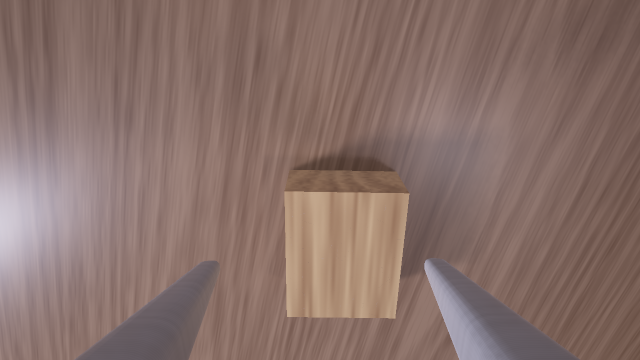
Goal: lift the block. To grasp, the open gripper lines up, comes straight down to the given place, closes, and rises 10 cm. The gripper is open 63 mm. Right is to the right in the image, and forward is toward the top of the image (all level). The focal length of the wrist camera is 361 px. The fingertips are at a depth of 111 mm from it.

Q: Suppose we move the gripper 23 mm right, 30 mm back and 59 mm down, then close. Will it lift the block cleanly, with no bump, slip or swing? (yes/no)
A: no

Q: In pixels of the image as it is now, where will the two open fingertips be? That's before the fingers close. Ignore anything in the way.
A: (304, 249) and (432, 247)

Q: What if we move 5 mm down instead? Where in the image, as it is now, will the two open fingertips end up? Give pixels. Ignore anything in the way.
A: (223, 259) and (420, 257)

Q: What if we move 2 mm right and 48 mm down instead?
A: (253, 203) and (399, 201)

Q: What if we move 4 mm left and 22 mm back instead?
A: (213, 323) and (405, 321)

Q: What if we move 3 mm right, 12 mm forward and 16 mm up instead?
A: (212, 264) and (458, 261)

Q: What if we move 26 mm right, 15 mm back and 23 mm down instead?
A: (306, 265) and (471, 264)

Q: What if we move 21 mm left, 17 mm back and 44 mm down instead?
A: (201, 242) and (345, 240)

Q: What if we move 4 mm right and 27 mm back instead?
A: (239, 336) and (427, 334)
